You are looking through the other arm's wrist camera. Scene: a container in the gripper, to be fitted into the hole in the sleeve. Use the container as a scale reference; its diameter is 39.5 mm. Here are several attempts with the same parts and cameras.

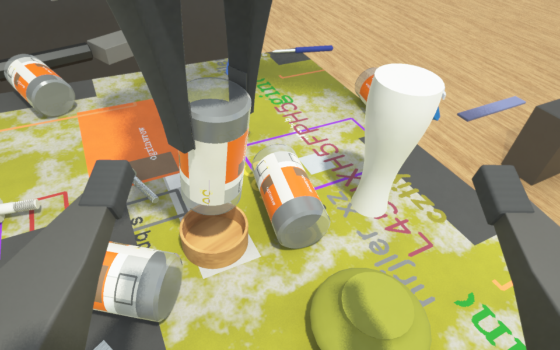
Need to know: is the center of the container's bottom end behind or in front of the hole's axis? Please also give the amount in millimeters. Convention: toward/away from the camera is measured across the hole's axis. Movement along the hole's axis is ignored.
Behind, 8 mm
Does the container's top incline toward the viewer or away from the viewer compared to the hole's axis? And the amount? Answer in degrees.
Toward, 5°
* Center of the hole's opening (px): (214, 225)
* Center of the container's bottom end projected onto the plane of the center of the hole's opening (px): (213, 216)
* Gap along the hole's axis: 23 mm

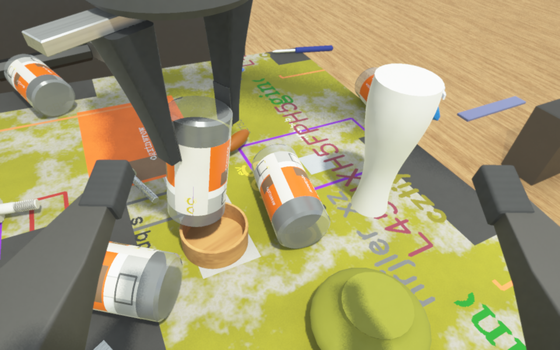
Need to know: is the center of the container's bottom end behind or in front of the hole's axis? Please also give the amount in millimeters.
Behind, 12 mm
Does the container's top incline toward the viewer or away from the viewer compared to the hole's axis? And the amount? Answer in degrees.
Away, 6°
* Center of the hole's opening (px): (214, 225)
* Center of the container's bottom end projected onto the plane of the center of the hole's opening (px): (197, 214)
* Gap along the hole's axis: 5 mm

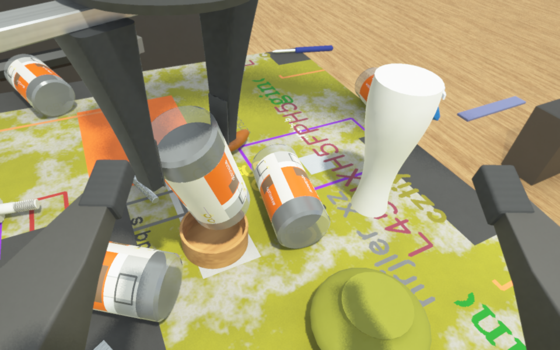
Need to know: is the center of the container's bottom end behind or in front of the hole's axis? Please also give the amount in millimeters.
Behind, 4 mm
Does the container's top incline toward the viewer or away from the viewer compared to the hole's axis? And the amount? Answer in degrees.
Toward, 14°
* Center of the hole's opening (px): (214, 225)
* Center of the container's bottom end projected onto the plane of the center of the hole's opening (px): (223, 220)
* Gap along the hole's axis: 17 mm

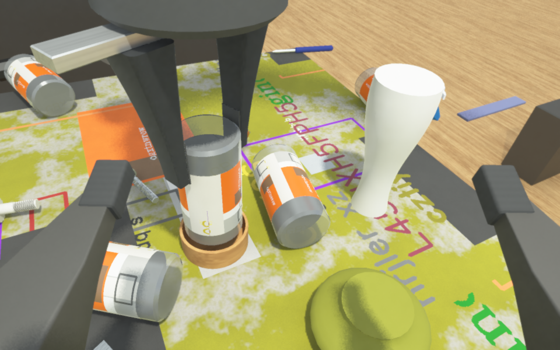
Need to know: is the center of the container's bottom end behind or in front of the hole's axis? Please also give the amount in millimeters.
0 mm
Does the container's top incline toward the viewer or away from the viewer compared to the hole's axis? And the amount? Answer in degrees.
0°
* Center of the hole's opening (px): (214, 225)
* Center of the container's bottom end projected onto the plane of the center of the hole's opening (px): (214, 225)
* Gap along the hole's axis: 1 mm

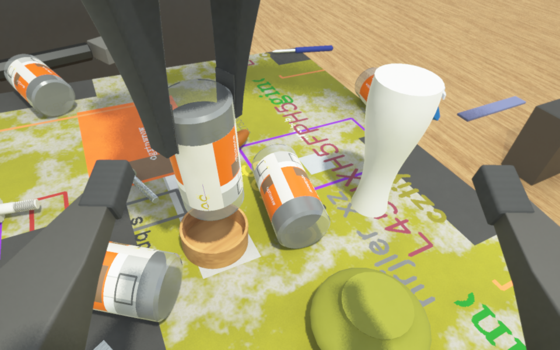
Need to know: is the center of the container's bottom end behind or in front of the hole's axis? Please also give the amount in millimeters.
Behind, 2 mm
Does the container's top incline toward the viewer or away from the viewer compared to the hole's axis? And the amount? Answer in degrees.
Toward, 3°
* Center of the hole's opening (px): (214, 225)
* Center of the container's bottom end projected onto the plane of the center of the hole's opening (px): (216, 222)
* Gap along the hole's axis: 24 mm

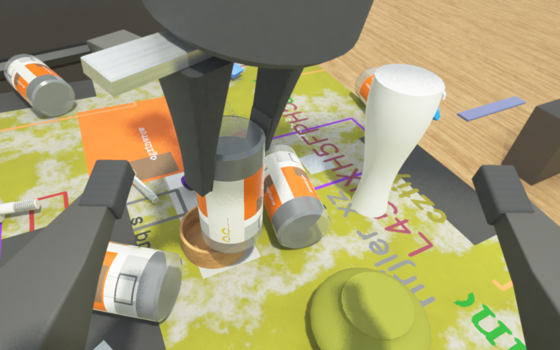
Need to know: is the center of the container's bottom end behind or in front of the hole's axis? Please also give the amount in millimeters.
In front, 13 mm
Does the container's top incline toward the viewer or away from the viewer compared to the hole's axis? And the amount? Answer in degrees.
0°
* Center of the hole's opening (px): (214, 225)
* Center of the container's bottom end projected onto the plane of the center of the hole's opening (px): (232, 238)
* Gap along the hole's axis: 8 mm
